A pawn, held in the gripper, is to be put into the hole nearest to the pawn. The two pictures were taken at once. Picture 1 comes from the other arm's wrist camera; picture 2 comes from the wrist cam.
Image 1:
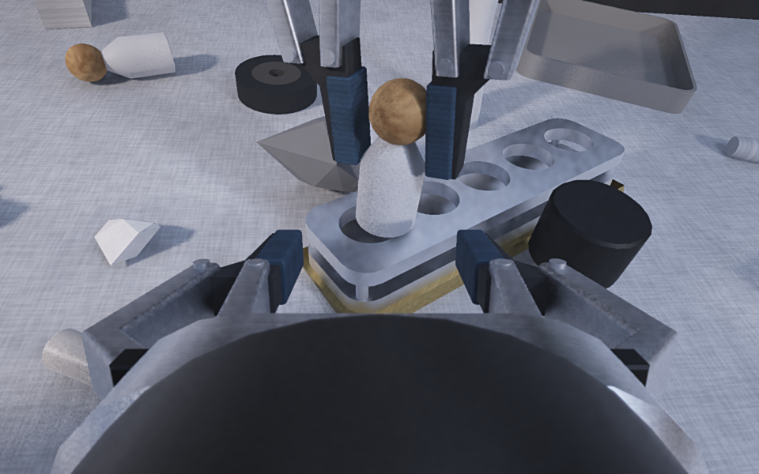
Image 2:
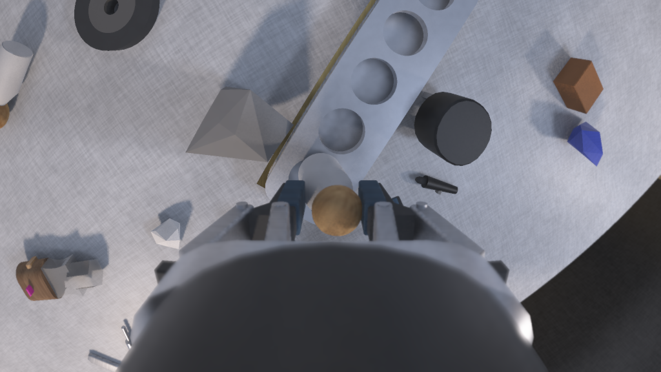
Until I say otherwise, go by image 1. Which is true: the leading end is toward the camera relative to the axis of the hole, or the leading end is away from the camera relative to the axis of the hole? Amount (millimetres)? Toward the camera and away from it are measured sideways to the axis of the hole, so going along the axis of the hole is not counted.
Away, 2.1 mm
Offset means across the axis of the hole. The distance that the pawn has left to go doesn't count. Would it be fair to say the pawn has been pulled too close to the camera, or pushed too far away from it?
pushed
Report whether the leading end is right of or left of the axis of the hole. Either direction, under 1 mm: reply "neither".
Right
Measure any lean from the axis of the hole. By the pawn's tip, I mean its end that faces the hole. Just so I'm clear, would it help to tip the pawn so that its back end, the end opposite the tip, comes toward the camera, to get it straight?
No
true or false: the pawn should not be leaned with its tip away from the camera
true
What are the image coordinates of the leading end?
[385, 217]
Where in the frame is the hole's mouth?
[370, 222]
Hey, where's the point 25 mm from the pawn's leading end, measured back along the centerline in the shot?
[392, 168]
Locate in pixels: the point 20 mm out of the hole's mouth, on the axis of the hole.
[370, 182]
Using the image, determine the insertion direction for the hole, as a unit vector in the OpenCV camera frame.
[-0.03, 0.76, 0.65]
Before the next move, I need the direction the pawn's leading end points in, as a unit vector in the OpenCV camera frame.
[-0.10, 0.71, 0.70]
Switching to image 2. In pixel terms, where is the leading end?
[319, 173]
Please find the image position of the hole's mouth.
[311, 180]
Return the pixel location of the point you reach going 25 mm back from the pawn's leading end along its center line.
[327, 190]
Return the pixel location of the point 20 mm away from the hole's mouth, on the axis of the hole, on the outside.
[312, 192]
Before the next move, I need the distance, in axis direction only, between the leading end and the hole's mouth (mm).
1.3 mm
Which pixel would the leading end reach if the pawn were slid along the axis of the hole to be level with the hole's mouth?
[319, 173]
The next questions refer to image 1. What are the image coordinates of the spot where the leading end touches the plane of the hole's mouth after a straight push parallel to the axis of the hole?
[385, 219]
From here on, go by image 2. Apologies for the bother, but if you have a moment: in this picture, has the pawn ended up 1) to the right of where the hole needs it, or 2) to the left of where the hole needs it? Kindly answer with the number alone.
1
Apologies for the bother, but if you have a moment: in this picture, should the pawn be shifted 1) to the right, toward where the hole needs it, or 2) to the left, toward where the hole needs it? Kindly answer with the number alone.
2
